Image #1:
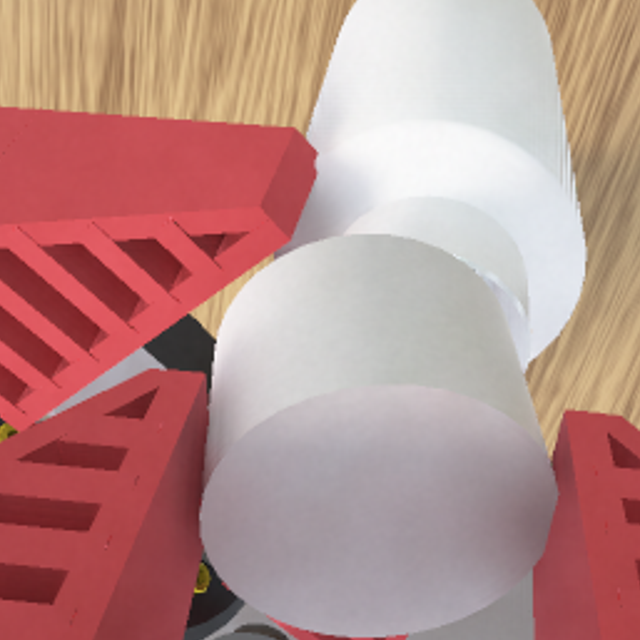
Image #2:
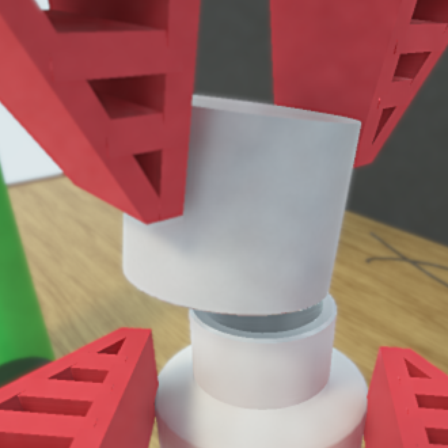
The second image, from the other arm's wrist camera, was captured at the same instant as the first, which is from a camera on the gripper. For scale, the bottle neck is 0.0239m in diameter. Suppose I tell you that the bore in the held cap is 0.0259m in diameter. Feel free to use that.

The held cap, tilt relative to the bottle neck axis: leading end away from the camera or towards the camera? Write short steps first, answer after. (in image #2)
If it were straight, the held cap would be seen about 65° from end-on
It's seen about 71° from end-on
Its rear end leans 71 - 65 = 6° away from the camera, so its leading end points towards the camera
Final answer: towards
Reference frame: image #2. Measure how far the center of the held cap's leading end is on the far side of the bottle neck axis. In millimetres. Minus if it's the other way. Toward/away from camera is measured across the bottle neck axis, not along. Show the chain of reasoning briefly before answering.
Image #2: leading end at [227, 274], bottle neck at [262, 301]
Image #1: leading end at [364, 363], bottle neck at [421, 349]
Let g be the gap along the axis, d the offset away from image #2's camera, and s the offset to the right in image #2
s ≈ -5.5 mm
In image #2 it looks 4.0 mm out along the axis: 0.88 g + 0.47 d + 0.02 s = 4.0
In image #1 it looks 2.0 mm out along the axis: 0.58 g - 0.58 d + 0.58 s = 2.0
Solving: g = 6.2 mm, d = -2.8 mm
Final answer: -2.8
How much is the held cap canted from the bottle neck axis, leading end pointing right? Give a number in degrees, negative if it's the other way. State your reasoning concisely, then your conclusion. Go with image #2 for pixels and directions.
Leading end at [227, 274]
20 mm back along its center line: [241, 133]
If it were straight, that would be at [224, 134]
The difference has a component of 16.6 px right
At about 7.54 px/mm, that's 16.6 / 7.54 = 2.2 mm
Its rear end leans asin(2.2 / 20) = 6° that way, so its leading end points left
Final answer: -6
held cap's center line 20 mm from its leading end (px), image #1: [378, 498]
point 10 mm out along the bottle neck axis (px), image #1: [417, 405]
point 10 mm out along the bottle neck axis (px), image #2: [264, 243]
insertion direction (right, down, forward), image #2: [-0.01, 0.84, 0.55]
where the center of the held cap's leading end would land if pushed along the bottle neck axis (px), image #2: [228, 310]
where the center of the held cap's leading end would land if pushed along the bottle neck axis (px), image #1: [368, 331]
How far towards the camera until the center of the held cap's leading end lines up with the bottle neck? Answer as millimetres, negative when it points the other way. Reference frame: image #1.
-1.6
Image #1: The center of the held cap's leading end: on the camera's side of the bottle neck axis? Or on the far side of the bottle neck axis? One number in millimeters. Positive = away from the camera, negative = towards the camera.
-1.6
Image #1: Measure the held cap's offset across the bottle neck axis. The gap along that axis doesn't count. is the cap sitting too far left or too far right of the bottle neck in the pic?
too far left
